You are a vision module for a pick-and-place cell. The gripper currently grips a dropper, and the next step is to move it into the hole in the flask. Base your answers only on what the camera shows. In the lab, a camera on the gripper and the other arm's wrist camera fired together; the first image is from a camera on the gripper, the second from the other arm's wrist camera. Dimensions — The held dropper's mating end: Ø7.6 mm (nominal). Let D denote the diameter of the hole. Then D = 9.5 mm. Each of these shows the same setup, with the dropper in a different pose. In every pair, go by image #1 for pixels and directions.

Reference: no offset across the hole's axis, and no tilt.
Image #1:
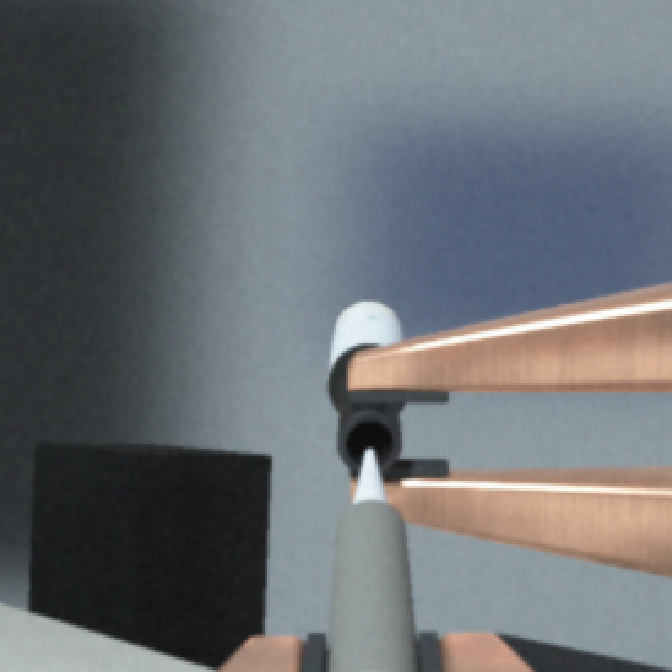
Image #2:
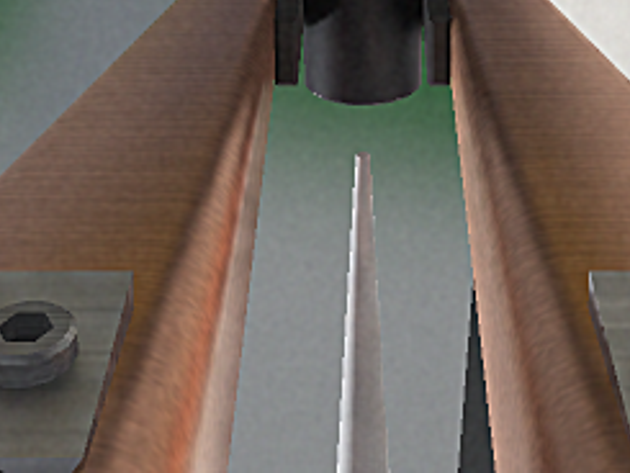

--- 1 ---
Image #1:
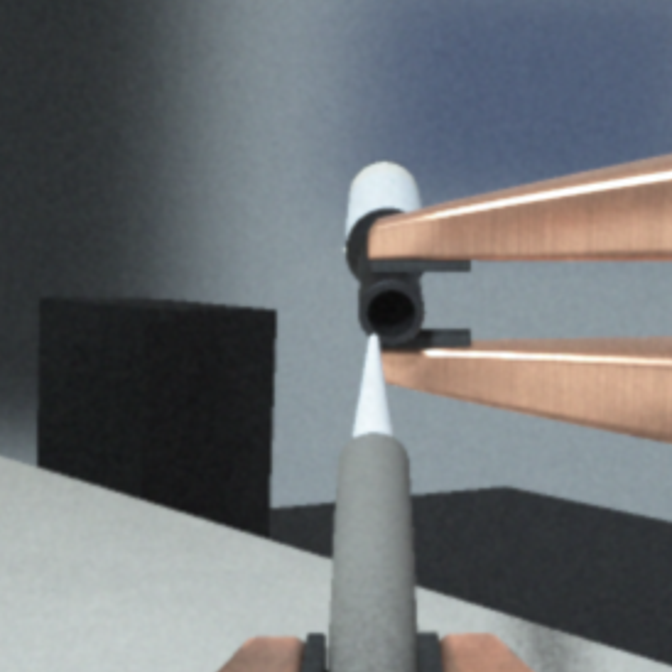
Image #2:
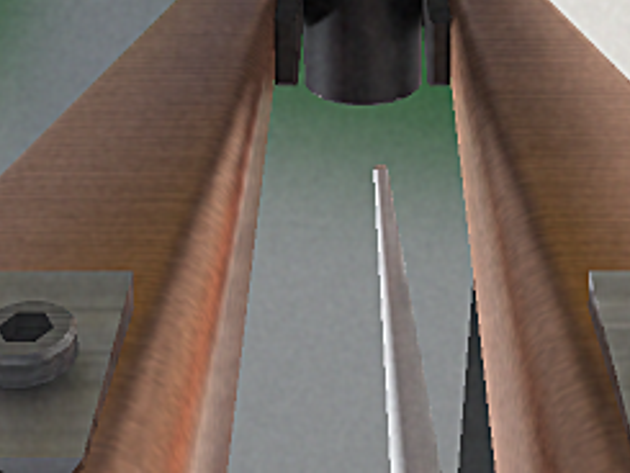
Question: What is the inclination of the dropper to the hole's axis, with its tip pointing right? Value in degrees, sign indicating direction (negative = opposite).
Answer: 0

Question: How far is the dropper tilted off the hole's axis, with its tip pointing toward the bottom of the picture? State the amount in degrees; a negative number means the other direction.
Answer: -6
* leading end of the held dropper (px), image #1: [373, 338]
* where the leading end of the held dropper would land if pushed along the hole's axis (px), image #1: [373, 323]

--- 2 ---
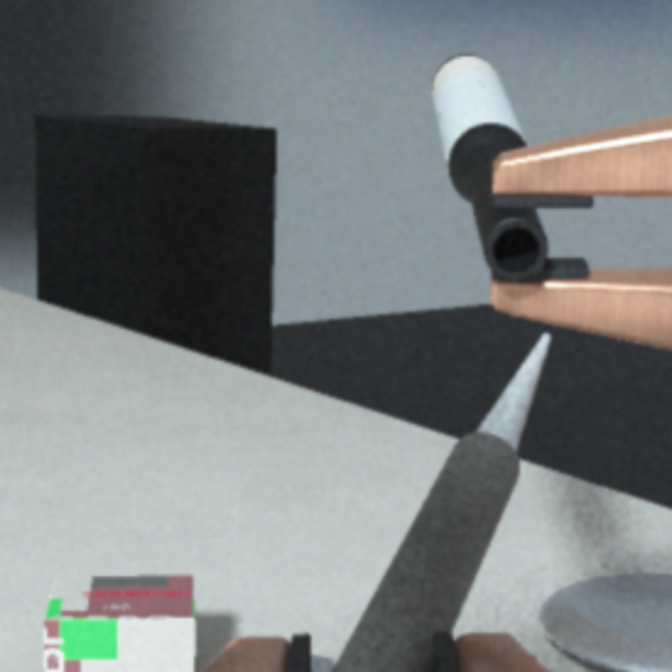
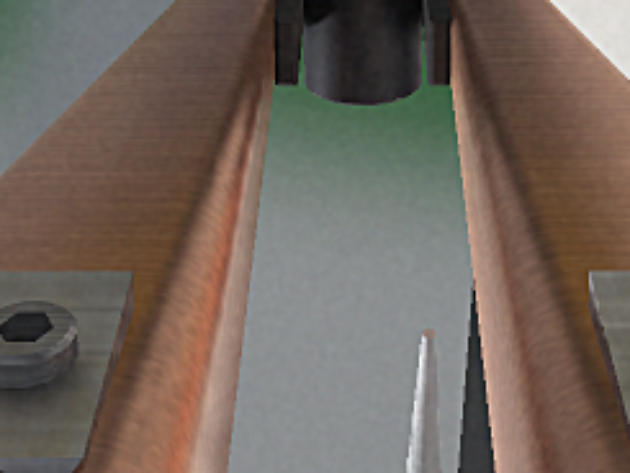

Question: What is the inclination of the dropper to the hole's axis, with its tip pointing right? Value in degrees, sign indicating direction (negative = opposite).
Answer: 16

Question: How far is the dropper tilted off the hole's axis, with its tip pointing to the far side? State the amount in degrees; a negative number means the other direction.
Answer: 6
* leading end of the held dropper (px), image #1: [546, 337]
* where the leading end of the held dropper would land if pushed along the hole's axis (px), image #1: [529, 284]

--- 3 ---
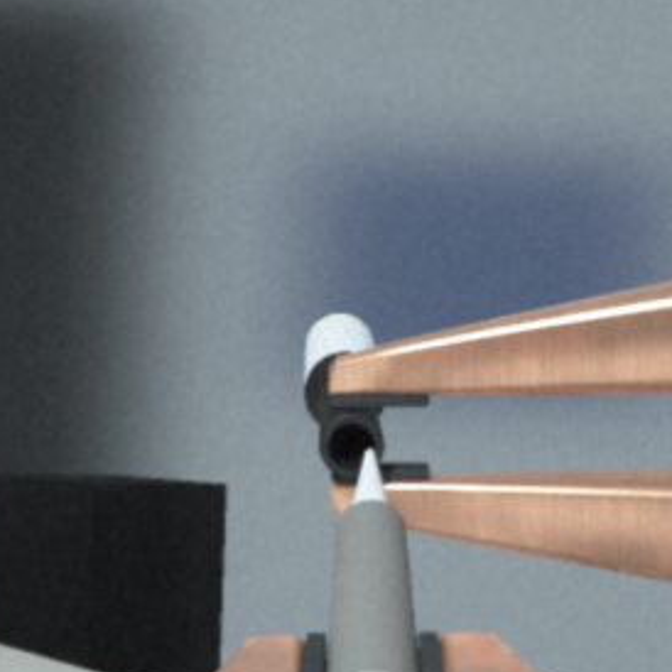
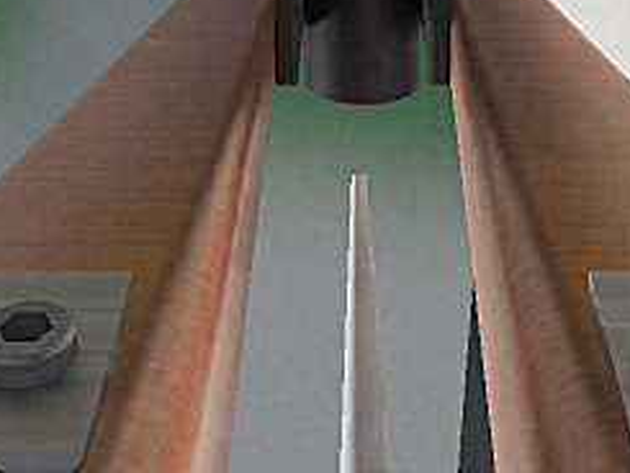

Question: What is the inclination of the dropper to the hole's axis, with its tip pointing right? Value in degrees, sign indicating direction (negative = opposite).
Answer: 2

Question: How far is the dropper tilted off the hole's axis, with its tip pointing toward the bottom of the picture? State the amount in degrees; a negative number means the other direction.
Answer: -1
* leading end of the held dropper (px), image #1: [369, 453]
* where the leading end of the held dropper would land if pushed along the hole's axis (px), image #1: [368, 444]
